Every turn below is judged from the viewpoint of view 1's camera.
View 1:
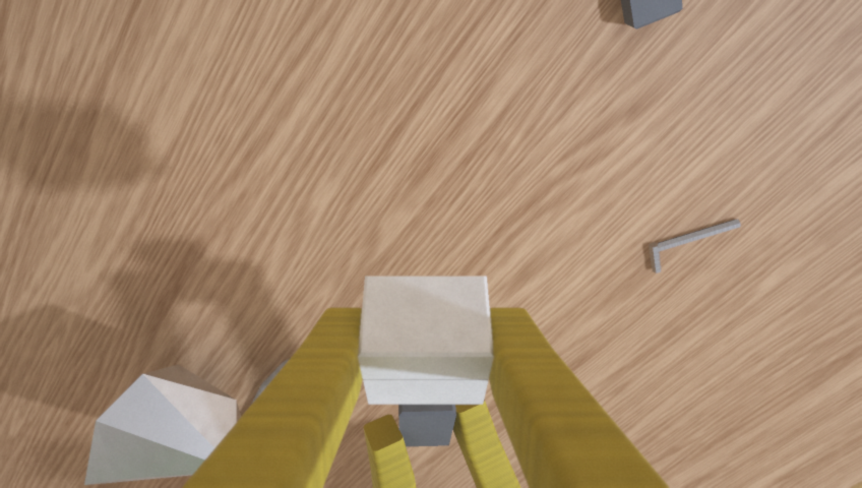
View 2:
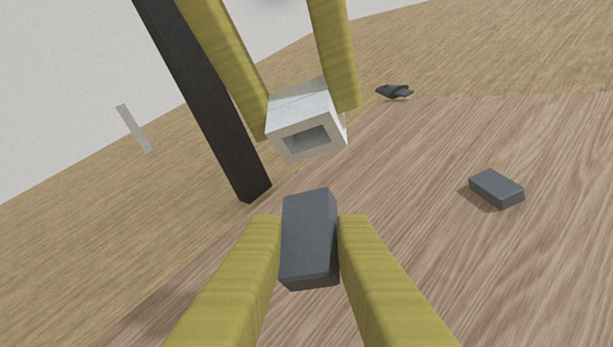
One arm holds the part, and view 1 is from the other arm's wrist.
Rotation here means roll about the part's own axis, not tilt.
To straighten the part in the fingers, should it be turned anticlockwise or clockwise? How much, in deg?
anticlockwise, 22°

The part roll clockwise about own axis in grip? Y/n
yes
